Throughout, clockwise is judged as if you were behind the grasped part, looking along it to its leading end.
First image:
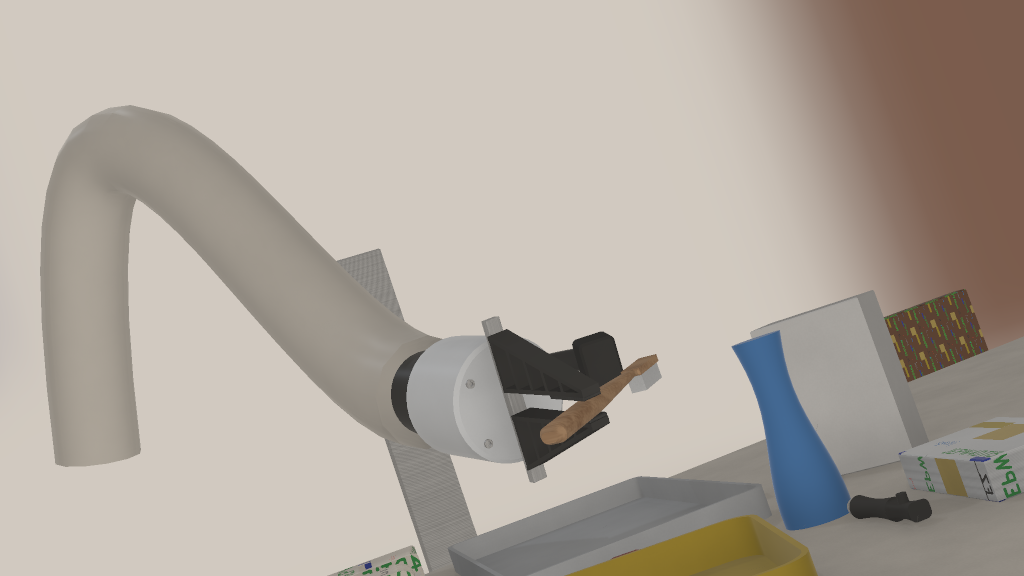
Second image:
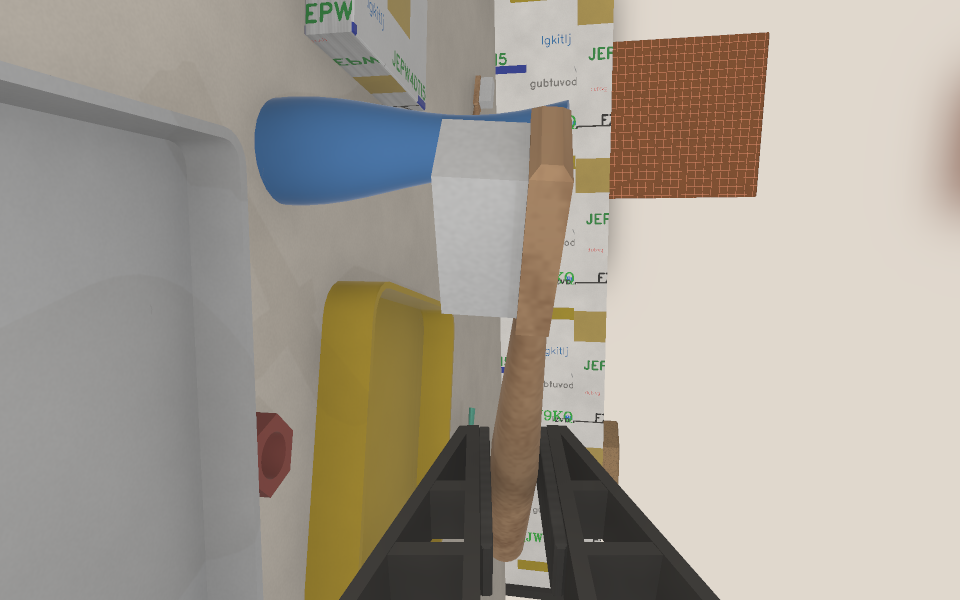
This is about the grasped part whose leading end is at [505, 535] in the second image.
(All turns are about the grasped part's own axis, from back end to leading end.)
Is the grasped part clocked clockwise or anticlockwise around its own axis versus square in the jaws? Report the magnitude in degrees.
Clockwise, 5°
